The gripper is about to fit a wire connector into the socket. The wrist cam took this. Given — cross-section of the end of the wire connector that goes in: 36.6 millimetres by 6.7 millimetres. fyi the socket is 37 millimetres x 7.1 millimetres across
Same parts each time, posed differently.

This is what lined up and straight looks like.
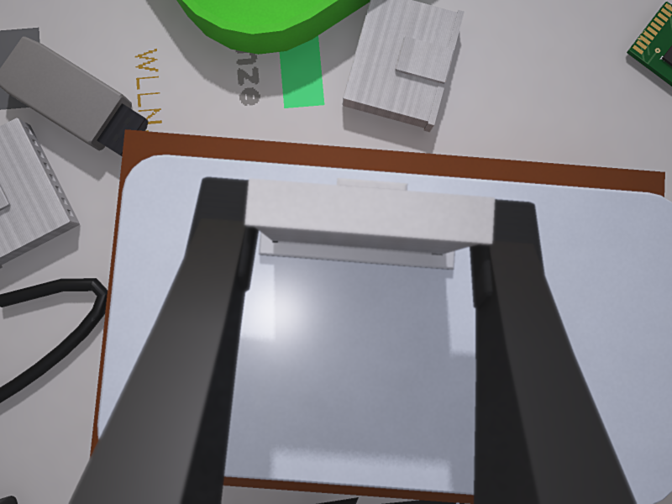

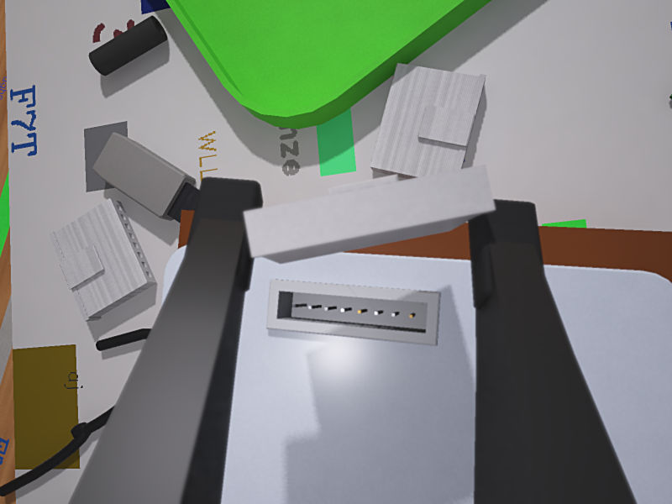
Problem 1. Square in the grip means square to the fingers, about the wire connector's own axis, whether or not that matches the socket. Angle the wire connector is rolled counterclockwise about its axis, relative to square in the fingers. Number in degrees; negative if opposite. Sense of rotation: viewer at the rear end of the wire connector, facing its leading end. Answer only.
15.4
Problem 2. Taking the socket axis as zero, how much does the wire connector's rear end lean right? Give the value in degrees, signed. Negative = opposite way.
12.1
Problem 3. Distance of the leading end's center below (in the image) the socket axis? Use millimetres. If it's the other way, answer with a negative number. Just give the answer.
-17.3
